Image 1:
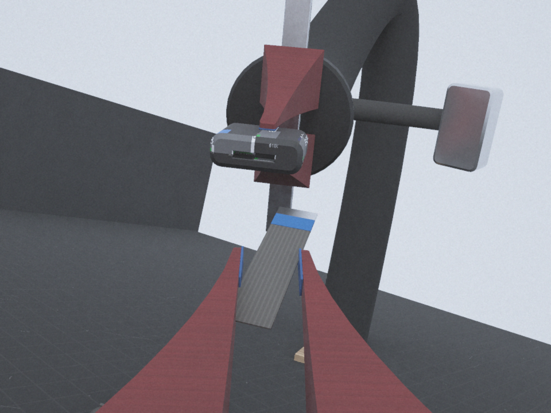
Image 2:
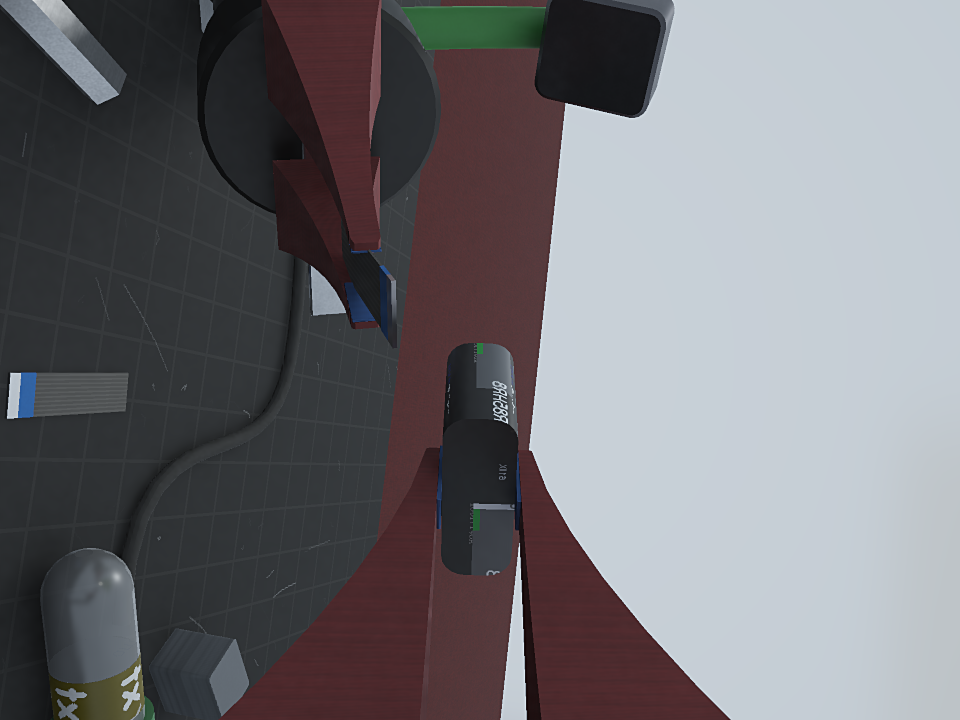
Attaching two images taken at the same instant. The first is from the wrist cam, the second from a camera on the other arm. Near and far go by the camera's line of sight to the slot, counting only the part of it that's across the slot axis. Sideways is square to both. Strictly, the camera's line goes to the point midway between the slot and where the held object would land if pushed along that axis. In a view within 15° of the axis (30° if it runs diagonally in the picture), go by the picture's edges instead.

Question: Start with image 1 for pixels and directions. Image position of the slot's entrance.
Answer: (253, 156)
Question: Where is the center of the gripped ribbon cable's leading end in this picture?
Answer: (298, 210)
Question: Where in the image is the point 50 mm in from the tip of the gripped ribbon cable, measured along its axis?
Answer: (249, 317)
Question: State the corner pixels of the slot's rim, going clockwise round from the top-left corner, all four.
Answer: (232, 151), (274, 155), (274, 162), (232, 157)
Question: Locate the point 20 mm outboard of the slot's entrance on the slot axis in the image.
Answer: (242, 169)
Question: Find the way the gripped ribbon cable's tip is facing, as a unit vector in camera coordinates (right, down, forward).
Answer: [0.28, -0.54, 0.79]
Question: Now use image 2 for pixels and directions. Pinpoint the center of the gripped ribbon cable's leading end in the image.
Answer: (394, 314)
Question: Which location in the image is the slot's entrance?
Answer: (474, 415)
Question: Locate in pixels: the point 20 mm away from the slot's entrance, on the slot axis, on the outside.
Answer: (474, 361)
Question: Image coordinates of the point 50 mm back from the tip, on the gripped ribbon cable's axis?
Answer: (344, 245)
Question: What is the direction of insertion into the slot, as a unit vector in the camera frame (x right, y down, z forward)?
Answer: [0.00, 0.50, -0.87]
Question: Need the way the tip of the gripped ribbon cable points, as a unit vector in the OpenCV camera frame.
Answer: [0.31, 0.36, -0.88]
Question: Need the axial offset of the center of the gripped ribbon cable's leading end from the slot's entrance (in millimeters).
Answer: 6.4 mm
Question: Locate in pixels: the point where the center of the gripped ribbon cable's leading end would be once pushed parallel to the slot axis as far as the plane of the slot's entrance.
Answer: (391, 331)
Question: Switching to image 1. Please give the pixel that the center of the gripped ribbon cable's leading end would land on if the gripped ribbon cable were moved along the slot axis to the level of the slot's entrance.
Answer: (300, 205)
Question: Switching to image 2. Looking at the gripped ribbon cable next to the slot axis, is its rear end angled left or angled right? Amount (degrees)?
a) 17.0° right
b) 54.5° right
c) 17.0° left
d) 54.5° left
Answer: c
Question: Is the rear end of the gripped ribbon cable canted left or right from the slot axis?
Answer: Left
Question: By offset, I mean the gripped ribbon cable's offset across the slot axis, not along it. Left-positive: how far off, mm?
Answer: 16.1 mm
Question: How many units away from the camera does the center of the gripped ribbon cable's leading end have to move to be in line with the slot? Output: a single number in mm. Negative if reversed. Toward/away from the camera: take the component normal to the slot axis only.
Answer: 16.2
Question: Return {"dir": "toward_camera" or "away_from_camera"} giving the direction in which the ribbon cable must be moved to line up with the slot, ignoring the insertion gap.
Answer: {"dir": "away_from_camera"}
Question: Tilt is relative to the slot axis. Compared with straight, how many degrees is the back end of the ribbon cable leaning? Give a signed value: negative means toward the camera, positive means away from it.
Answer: +9.7°
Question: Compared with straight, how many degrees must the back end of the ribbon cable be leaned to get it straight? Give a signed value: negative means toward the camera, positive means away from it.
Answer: -9.7°
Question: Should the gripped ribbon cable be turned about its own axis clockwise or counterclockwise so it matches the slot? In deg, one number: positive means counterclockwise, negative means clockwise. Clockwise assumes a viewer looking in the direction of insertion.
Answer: -0.3
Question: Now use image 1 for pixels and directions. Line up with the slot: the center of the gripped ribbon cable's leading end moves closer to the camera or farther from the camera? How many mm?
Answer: Closer, 7.8 mm
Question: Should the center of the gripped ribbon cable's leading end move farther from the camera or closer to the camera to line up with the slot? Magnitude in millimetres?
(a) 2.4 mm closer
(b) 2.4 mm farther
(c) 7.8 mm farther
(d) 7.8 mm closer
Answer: d
